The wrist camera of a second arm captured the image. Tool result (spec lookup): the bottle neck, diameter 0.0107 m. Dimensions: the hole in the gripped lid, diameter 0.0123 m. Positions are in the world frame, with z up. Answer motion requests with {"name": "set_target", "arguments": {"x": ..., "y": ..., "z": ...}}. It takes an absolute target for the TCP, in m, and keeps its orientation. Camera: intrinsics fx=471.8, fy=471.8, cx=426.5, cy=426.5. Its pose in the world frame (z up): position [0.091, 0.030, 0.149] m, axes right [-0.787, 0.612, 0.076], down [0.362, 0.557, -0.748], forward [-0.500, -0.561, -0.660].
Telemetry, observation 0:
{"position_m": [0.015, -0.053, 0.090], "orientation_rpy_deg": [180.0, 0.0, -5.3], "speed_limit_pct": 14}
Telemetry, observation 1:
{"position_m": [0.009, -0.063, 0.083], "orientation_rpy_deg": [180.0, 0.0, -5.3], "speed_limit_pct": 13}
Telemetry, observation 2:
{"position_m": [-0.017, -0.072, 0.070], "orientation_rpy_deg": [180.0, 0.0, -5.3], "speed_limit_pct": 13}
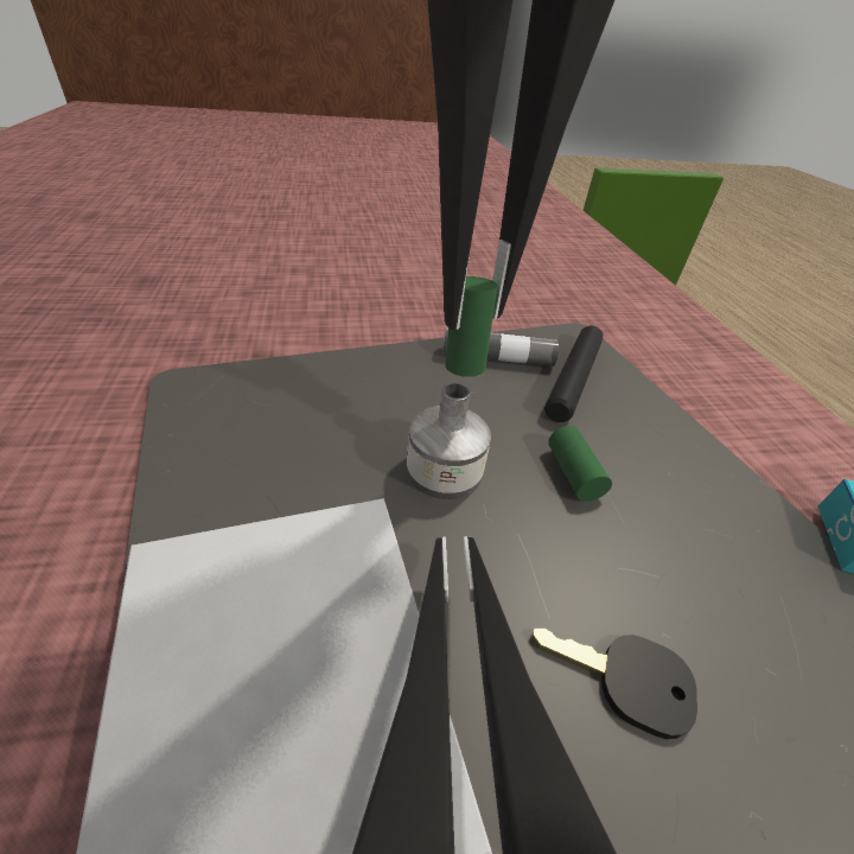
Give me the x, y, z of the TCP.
[-0.017, -0.072, 0.070]

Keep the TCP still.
{"name": "set_target", "arguments": {"x": -0.017, "y": -0.072, "z": 0.070}}

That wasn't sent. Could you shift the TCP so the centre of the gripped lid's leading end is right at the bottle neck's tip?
{"name": "set_target", "arguments": {"x": -0.012, "y": -0.070, "z": 0.062}}
